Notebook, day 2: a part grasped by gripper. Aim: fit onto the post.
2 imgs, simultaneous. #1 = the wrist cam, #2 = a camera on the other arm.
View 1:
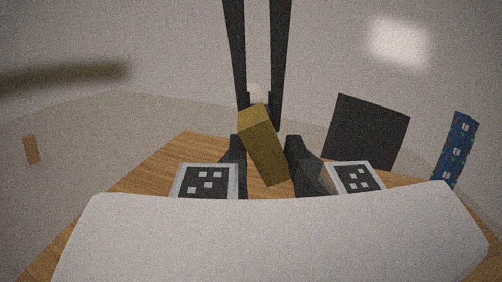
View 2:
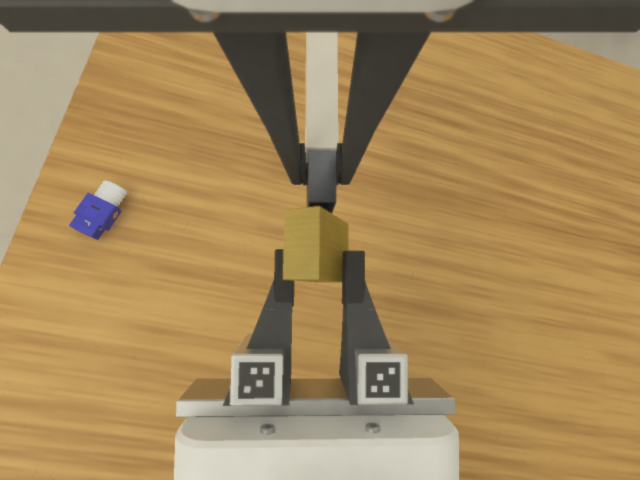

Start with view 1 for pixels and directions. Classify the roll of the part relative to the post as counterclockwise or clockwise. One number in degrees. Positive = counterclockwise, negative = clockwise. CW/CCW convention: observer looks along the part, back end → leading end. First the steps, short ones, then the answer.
Across its leading end, its midline runs from (250, 137) to (273, 127)
Matched to the post, that would run from (249, 132) to (274, 132)
So it's rolled about 26° counterclockwise
So: +26

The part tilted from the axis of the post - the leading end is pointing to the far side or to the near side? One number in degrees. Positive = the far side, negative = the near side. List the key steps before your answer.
Leading end at (262, 132)
20 mm back along its center line: (266, 150)
If it were straight, that would be at (266, 149)
The difference has a component of 1.2 px to the far side
At about 1.89 px/mm, that's 1.2 / 1.89 = 0.6 mm
Its back end leans asin(0.6 / 20) = 2° that way, so its leading end points to the near side
So: -2

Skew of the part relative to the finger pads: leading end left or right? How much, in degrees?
0 degrees

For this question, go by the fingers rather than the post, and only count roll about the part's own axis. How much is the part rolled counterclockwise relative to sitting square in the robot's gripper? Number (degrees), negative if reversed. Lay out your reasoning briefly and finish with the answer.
Across its leading end, its midline runs from (250, 137) to (273, 127)
Square in the fingers, that would run from (249, 132) to (274, 132)
So it's rolled about 26° counterclockwise
So: +26

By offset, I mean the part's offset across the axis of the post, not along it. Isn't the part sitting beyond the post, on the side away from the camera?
No

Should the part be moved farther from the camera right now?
Yes

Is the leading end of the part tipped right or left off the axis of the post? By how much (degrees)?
1 degree right
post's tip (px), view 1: (262, 138)
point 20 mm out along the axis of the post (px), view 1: (266, 155)
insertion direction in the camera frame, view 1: [-0.06, -0.43, 0.90]
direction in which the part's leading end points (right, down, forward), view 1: [-0.05, -0.46, 0.89]
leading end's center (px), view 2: (319, 216)
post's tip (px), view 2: (320, 211)
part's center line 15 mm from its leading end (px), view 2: (319, 254)
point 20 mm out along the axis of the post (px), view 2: (320, 259)
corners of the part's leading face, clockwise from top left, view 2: (284, 209), (319, 205), (348, 223), (319, 225)
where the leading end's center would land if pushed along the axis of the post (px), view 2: (319, 208)
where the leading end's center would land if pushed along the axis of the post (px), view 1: (261, 130)
